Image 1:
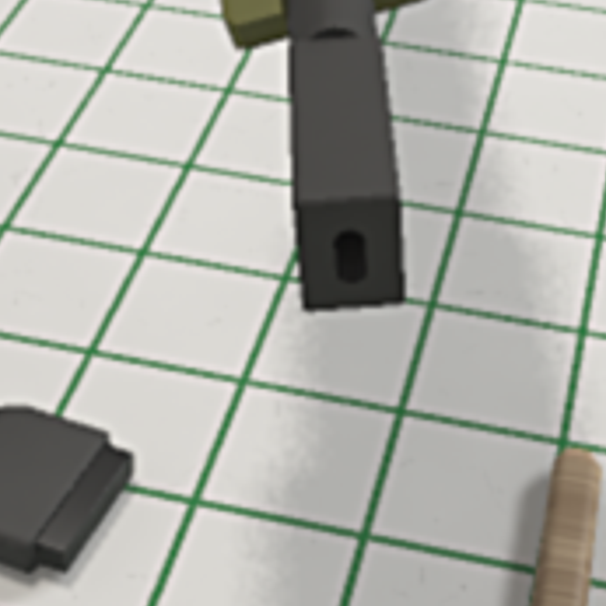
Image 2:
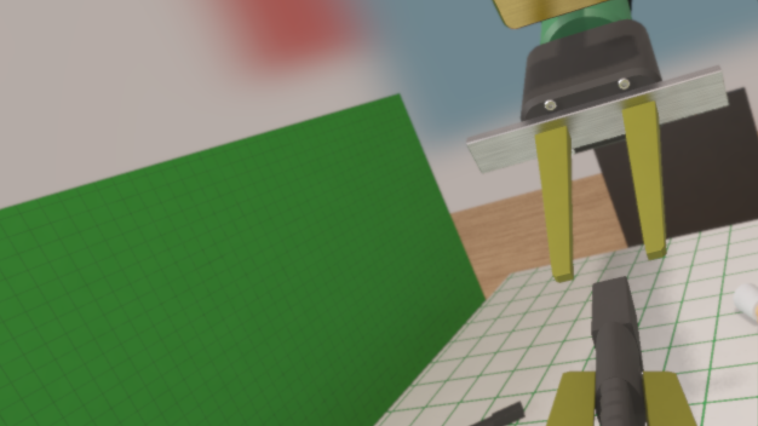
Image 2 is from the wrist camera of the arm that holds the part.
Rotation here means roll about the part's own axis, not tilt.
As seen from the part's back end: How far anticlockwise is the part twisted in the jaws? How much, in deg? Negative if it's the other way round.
14

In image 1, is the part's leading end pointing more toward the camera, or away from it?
Toward
